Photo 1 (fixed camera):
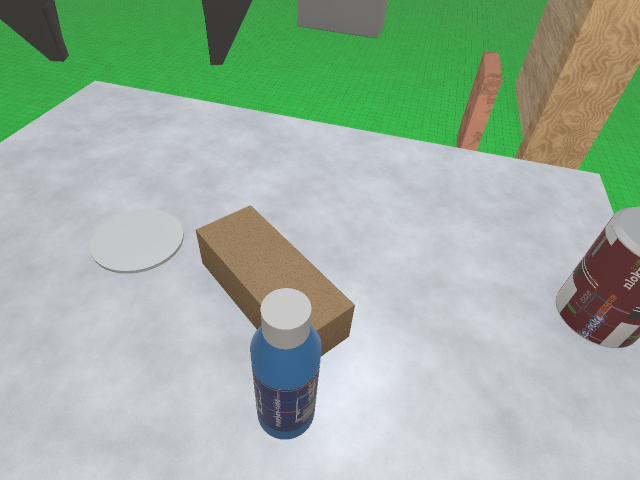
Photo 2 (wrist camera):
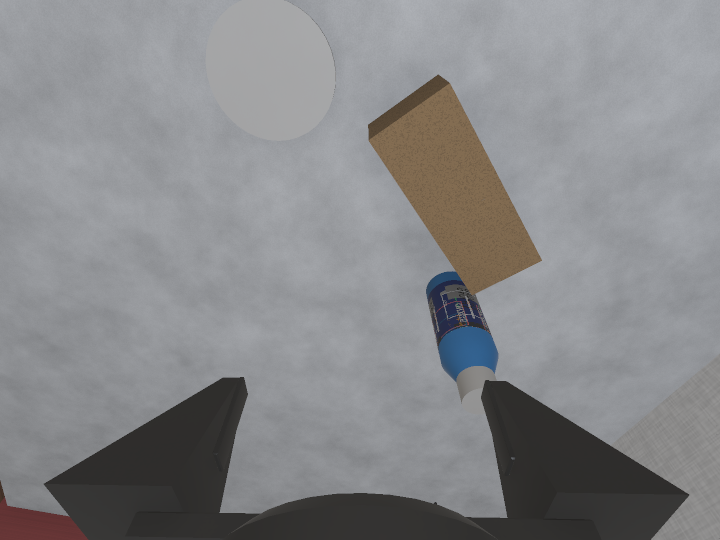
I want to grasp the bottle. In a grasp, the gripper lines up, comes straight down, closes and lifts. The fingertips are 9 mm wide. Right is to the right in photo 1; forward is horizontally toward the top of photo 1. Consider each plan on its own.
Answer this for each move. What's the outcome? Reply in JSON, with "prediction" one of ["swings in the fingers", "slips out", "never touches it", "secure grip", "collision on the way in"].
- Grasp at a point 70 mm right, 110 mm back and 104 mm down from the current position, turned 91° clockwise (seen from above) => {"prediction": "slips out"}
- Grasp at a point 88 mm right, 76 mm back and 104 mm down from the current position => {"prediction": "never touches it"}
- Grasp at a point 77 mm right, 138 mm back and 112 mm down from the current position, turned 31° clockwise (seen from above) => {"prediction": "never touches it"}
